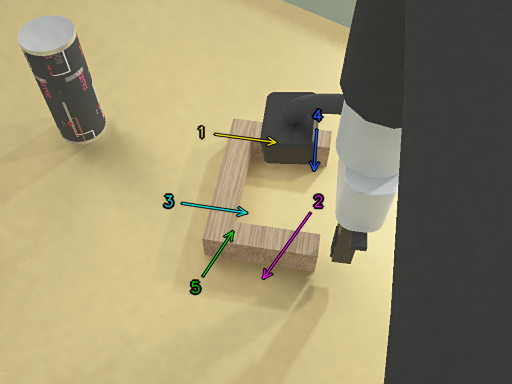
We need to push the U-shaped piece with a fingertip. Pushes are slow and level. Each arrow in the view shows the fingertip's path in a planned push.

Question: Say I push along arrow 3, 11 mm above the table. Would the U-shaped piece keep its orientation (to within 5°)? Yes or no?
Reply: No
